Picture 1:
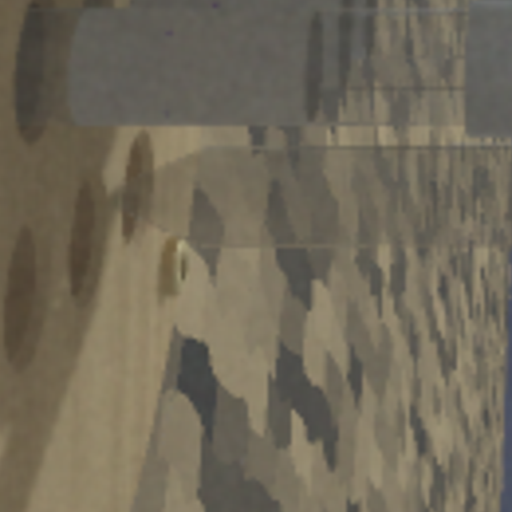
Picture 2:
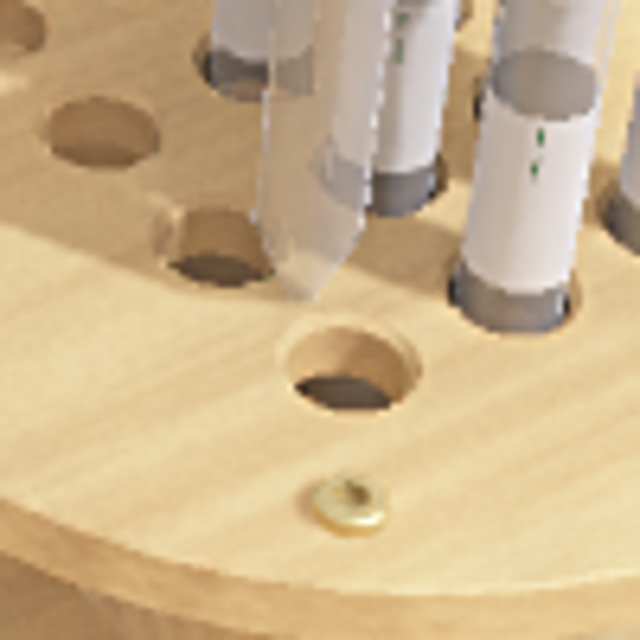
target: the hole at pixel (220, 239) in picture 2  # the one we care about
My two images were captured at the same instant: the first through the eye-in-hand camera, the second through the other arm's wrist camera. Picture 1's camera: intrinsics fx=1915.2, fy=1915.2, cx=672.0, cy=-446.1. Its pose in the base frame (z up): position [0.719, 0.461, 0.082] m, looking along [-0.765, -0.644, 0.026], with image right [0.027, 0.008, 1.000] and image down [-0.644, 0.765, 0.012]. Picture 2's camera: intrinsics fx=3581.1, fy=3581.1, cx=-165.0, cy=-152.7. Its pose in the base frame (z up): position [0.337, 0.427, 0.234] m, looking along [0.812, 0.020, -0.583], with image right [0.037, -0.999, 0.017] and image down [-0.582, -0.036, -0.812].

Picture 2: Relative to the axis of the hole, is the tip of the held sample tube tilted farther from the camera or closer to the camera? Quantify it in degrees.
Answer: 1.6° closer
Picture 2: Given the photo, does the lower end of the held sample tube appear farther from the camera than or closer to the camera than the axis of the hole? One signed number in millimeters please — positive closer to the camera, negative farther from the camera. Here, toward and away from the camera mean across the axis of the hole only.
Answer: 6
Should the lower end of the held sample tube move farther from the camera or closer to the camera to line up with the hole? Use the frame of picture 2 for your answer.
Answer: farther
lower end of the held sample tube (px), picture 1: (118, 197)
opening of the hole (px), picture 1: (88, 236)
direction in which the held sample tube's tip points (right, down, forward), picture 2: [-0.02, 0.83, 0.56]
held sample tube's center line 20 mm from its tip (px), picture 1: (343, 195)
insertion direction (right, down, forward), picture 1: [-1.00, -0.01, -0.03]
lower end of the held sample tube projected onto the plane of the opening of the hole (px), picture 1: (116, 197)
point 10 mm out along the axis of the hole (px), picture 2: (230, 145)
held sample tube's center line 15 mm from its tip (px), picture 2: (316, 149)
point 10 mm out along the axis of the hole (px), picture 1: (207, 237)
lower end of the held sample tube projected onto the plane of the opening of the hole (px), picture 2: (299, 297)
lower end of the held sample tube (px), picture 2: (299, 295)
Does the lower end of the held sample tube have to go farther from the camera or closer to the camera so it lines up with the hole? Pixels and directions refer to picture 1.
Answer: closer
